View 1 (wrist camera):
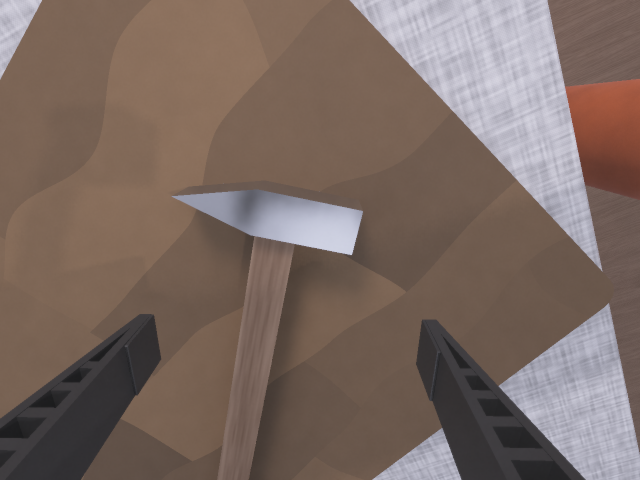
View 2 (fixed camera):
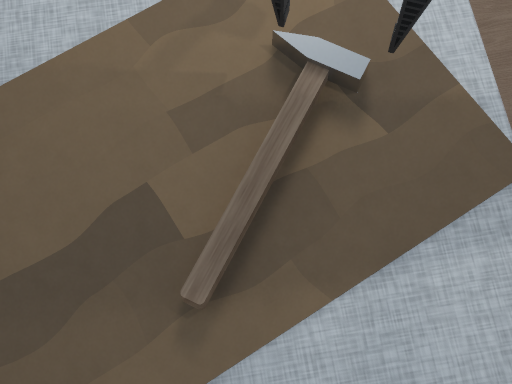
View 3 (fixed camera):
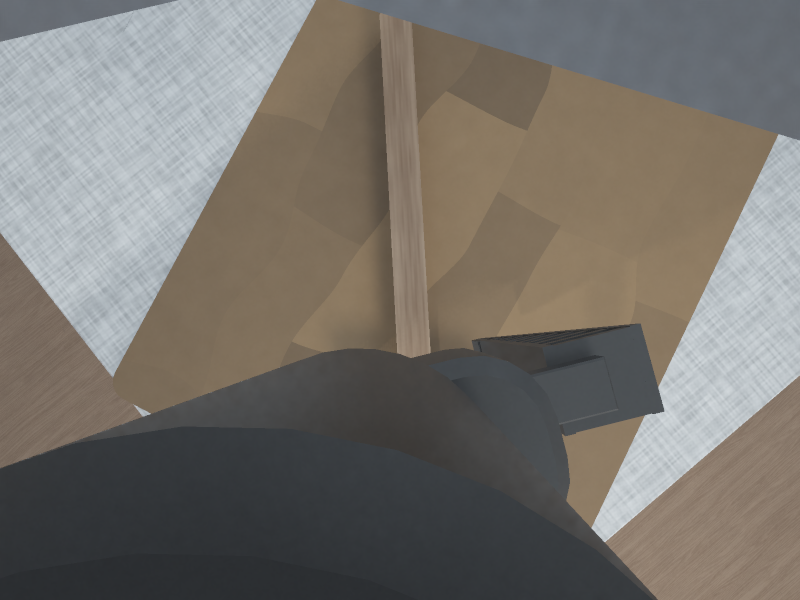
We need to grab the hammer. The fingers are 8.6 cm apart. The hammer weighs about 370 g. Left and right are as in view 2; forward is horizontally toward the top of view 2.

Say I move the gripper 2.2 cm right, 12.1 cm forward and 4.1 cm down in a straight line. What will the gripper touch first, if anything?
Nothing
